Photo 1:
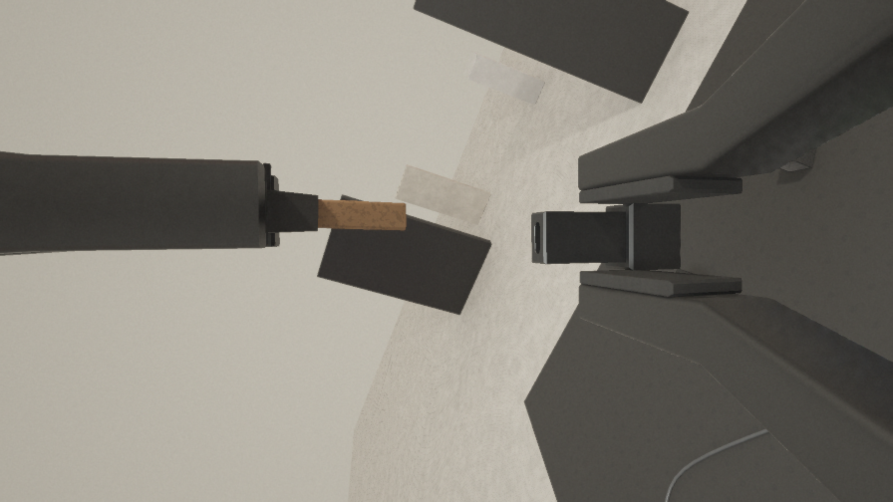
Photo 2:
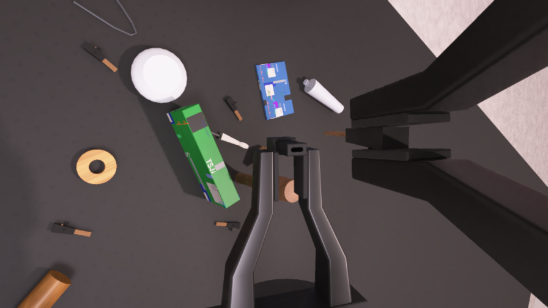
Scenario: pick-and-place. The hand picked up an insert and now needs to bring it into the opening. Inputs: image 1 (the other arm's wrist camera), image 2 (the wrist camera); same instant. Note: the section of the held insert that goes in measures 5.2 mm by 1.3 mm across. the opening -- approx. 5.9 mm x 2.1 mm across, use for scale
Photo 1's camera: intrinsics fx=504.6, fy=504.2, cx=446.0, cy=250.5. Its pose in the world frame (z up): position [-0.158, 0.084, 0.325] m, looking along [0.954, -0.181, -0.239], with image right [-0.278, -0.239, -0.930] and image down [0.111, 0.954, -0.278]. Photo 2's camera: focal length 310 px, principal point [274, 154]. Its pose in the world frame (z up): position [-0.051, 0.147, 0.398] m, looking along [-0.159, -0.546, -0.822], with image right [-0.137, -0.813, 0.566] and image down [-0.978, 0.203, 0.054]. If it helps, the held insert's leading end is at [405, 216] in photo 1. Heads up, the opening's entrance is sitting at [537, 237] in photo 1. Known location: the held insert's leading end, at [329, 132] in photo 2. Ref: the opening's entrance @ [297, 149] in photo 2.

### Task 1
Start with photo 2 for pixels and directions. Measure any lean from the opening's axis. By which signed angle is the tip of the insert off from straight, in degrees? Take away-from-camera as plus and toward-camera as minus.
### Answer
-2°

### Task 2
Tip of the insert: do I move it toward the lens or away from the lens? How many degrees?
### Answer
Away from the lens, 2°

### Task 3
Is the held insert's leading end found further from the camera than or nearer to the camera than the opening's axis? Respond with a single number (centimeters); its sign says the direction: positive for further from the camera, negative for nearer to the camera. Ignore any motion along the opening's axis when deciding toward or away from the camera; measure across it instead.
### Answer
0.3

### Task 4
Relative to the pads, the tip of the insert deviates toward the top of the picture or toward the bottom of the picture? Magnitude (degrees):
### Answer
up, 5 degrees

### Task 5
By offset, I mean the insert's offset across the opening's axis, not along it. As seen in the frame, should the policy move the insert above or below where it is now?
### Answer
Below

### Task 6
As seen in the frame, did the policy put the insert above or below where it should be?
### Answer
Above
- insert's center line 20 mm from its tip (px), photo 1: [295, 212]
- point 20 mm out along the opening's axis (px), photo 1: [433, 238]
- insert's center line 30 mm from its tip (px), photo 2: [380, 137]
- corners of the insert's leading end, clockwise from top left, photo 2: [323, 131], [335, 131], [335, 134], [323, 134]
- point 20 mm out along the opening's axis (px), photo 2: [315, 154]
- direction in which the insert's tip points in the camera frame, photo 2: [-0.33, -0.11, 0.94]
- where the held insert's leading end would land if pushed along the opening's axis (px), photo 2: [305, 130]
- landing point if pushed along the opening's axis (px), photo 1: [518, 216]

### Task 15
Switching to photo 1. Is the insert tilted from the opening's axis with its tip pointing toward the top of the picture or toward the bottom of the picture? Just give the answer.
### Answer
down
